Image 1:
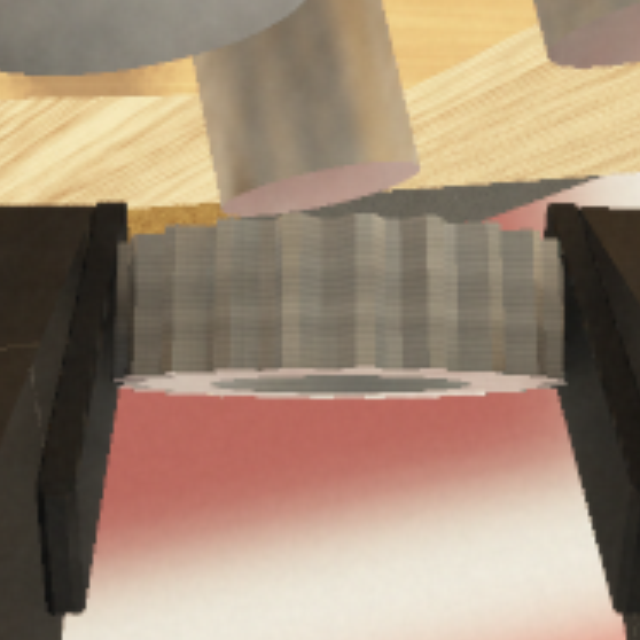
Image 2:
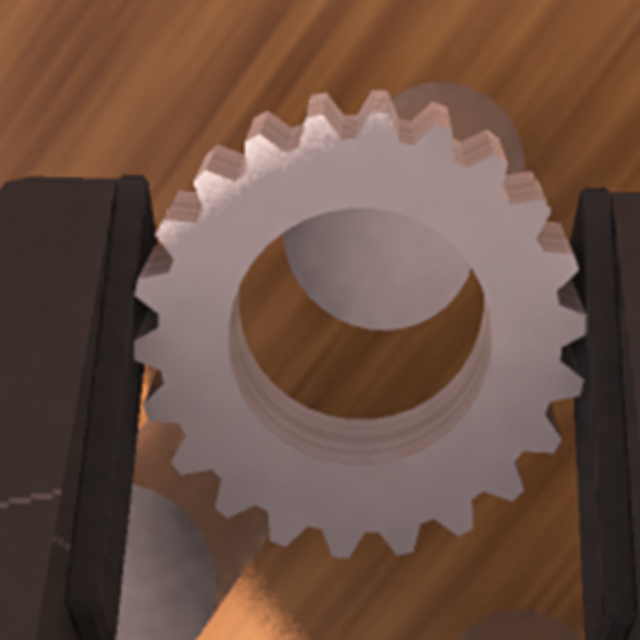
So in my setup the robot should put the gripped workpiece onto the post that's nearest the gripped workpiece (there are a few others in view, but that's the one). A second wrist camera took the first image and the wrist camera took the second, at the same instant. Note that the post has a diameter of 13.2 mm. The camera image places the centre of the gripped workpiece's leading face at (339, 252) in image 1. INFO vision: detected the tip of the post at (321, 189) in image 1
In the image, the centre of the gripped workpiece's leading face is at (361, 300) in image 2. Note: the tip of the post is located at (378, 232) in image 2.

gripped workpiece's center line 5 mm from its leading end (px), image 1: (339, 334)
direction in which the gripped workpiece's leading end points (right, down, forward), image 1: [0.00, -0.96, 0.27]
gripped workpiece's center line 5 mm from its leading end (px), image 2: (360, 323)
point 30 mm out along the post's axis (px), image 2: (257, 363)
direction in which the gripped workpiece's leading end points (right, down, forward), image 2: [-0.02, -0.09, 1.00]
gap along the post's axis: 4.7 mm
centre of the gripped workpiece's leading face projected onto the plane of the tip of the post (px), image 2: (376, 282)
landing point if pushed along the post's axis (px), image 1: (323, 179)
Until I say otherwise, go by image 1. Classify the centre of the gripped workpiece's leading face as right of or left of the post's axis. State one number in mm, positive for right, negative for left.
0.3
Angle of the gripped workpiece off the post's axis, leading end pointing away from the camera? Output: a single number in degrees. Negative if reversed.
1
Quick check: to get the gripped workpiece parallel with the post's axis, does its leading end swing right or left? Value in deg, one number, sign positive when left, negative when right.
12
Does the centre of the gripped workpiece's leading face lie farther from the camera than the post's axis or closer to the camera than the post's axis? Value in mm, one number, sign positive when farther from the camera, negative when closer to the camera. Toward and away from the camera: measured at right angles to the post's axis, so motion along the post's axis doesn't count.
-3.4
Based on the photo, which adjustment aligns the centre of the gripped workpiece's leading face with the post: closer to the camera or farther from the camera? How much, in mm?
3.4 mm farther
